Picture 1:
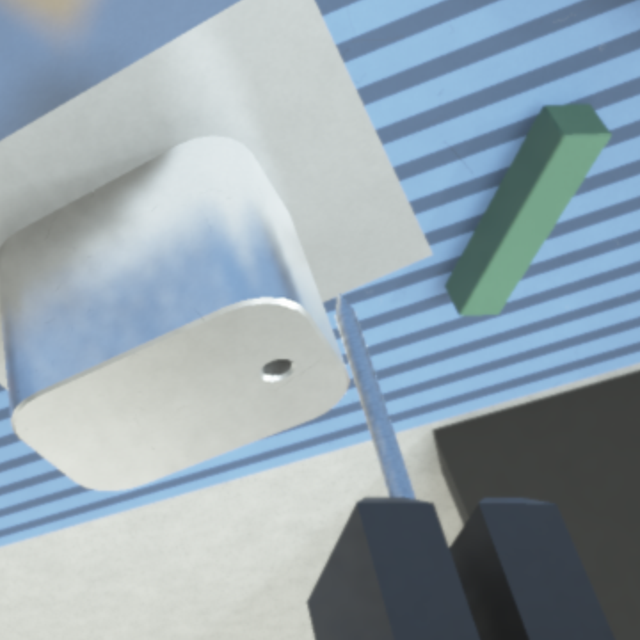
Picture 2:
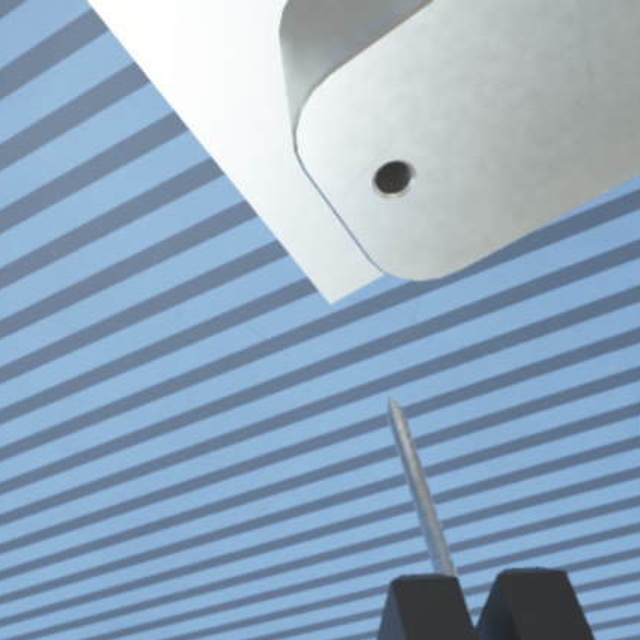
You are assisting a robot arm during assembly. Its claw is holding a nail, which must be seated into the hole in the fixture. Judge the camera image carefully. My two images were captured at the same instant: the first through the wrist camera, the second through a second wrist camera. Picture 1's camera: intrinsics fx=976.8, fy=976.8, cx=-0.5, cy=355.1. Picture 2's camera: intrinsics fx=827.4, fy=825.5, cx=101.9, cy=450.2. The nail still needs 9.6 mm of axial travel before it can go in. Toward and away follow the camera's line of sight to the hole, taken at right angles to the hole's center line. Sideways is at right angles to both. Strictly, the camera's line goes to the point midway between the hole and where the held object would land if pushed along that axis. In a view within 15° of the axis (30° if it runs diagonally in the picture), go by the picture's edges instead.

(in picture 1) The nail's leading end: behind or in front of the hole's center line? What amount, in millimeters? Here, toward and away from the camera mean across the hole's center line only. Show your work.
Picture 1: tip at (339, 294), hole at (277, 369)
Picture 2: tip at (390, 396), hole at (393, 180)
Let g be the gap along the axis, d the offset away from picture 1's camera, and s the offset to the right in picture 1
s ≈ 10.1 mm
In picture 1 it looks -6.4 mm out along the axis: 0.82 g + 0.57 d - 0.02 s = -6.4
In picture 2 it looks 26.9 mm out along the axis: 0.5 g - 0.86 d + 0.07 s = 26.9
Solving: g = 9.7 mm, d = -24.8 mm
So: 24.8 mm in front
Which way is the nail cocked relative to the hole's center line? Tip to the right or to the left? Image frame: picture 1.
Right
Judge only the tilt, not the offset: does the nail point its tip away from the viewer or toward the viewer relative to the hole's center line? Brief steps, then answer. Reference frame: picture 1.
If it were straight, the nail would be seen about 52° from end-on
It's seen about 48° from end-on
Its tail end leans 52 - 48 = 4° toward the viewer, so its tip points away from the viewer
So: Away
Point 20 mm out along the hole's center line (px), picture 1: (315, 491)
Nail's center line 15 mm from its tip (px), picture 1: (370, 395)
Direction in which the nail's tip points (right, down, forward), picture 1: [0.01, -0.75, 0.66]
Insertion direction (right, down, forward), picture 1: [-0.07, -0.78, 0.62]
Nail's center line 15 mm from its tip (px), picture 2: (416, 482)
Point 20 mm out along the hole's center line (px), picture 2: (421, 273)
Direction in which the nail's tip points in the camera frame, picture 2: [0.01, -0.75, 0.66]
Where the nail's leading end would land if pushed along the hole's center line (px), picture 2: (380, 352)
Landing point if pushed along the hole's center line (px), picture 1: (316, 235)
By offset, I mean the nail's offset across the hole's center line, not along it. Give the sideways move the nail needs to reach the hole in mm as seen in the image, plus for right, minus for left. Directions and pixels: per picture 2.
+6.7 mm
